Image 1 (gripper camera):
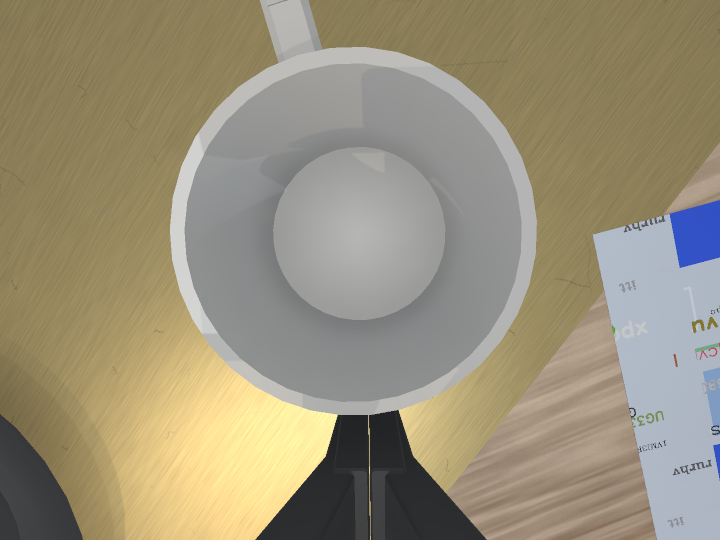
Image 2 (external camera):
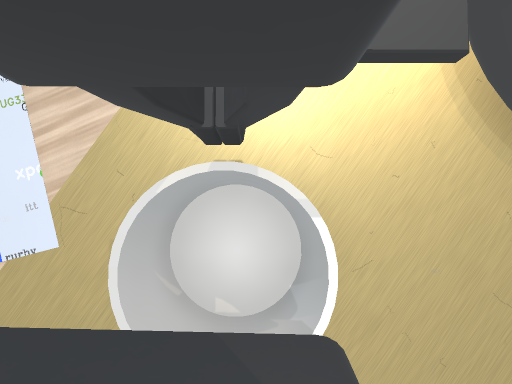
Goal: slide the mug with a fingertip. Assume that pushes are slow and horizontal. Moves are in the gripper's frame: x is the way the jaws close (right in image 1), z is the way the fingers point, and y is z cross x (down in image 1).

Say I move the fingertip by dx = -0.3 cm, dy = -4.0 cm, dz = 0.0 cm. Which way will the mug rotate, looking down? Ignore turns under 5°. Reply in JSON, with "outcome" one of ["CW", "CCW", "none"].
{"outcome": "none"}

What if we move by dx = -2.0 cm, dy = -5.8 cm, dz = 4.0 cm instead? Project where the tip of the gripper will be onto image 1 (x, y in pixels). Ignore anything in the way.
(320, 258)

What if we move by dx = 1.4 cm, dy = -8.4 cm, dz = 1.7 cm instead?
(402, 191)

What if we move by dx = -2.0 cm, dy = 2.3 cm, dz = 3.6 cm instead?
(325, 437)

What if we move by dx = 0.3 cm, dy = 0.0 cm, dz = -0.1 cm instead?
(376, 434)

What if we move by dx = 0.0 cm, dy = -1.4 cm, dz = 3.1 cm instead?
(368, 362)

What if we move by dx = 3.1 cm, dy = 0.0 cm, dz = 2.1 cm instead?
(444, 403)
